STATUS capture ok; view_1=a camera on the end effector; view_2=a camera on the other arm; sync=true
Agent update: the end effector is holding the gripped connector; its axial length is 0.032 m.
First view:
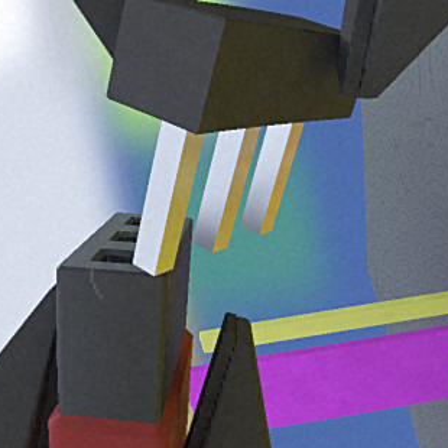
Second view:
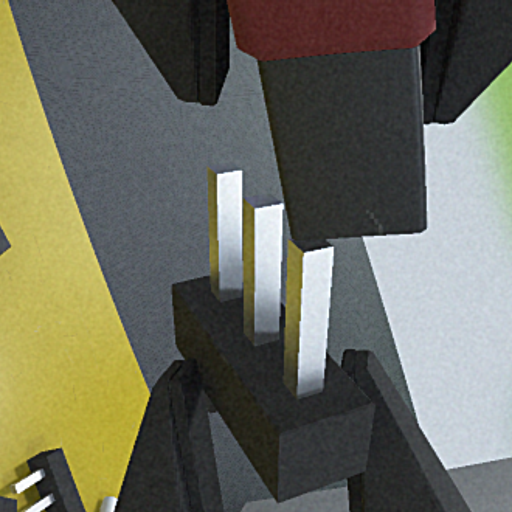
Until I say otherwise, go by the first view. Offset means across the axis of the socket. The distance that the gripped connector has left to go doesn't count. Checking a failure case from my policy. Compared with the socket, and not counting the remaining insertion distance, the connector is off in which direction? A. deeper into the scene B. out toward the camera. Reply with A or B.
B
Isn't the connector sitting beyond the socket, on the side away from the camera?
No
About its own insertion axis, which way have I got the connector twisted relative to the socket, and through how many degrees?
Clockwise, through 32 degrees.
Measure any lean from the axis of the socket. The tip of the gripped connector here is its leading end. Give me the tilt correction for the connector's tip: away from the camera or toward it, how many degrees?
Toward the camera, 12°
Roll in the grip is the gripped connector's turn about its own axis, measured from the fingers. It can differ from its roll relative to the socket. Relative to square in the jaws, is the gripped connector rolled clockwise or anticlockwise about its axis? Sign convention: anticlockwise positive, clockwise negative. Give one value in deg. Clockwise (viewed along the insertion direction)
-33
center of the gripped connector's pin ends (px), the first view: (209, 244)
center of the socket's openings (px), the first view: (136, 237)
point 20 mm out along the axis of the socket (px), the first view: (143, 105)
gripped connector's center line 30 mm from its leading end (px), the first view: (266, 31)
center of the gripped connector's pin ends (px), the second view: (262, 200)
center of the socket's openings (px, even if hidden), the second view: (357, 146)
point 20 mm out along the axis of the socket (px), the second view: (370, 266)
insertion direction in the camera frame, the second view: [-0.14, -0.65, -0.74]
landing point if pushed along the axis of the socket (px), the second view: (260, 189)
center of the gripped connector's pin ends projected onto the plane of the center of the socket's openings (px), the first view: (208, 256)
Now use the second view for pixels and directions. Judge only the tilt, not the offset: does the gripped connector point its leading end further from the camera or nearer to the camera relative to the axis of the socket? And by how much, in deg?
further, 10 deg
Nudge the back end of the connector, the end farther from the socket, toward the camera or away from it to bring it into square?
Away from it
